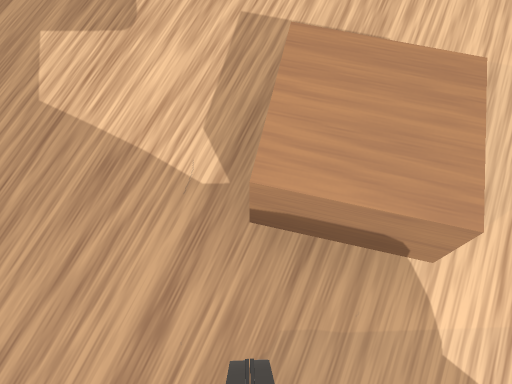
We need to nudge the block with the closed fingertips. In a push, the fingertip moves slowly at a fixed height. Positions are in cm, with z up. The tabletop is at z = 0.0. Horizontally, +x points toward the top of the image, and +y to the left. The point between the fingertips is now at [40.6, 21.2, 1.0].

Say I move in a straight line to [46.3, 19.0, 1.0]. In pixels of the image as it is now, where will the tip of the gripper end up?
[327, 151]

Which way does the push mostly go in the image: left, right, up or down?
up

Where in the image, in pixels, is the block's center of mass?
[362, 143]

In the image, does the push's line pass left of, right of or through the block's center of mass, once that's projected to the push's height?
Left of it

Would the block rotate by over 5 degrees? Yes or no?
Yes
